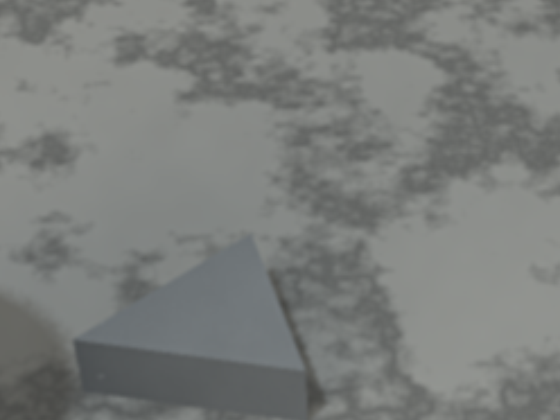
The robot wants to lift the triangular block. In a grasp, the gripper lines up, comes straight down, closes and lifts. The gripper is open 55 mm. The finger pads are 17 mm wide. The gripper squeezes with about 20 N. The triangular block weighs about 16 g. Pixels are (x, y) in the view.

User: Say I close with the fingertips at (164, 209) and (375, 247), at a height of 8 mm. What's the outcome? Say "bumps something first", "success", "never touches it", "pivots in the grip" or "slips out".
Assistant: never touches it
